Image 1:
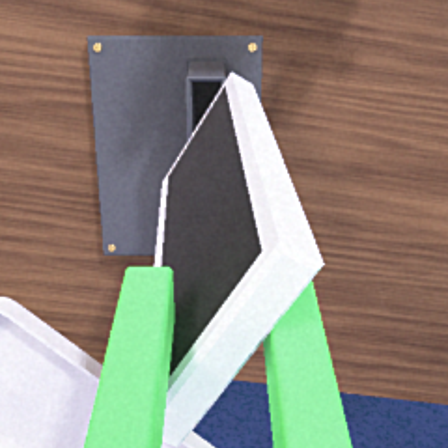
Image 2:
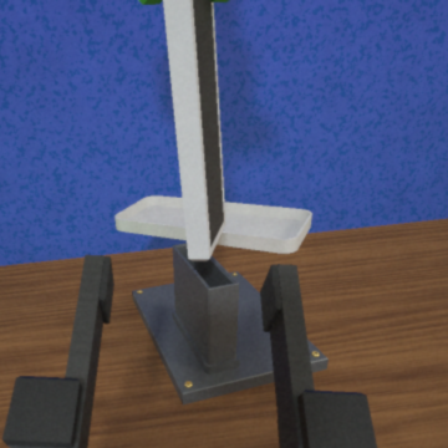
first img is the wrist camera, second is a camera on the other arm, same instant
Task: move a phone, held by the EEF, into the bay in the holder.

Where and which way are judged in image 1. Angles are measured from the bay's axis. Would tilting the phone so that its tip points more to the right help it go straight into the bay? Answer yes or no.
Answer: yes

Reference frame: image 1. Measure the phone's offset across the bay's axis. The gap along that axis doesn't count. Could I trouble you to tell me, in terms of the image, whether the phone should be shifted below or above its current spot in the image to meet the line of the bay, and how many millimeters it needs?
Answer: Below, 10 mm

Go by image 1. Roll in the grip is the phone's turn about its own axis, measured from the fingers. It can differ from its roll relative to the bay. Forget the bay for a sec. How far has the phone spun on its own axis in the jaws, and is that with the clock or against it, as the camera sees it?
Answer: 31 degrees with the clock

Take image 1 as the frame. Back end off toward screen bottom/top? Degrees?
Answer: Toward screen bottom, 5°

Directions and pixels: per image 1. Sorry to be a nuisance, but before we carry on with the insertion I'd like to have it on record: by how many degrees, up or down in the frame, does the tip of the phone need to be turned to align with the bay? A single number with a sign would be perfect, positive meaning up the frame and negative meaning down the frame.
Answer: -5°

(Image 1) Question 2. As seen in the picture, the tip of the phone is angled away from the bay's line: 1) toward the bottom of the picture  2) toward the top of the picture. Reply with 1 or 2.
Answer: 2

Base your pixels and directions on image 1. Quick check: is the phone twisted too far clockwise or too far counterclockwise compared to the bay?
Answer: clockwise

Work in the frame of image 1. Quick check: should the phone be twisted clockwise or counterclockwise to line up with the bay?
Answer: counterclockwise

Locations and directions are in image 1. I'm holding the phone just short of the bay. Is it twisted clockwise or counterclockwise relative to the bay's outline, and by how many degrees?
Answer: Clockwise, 31 degrees.
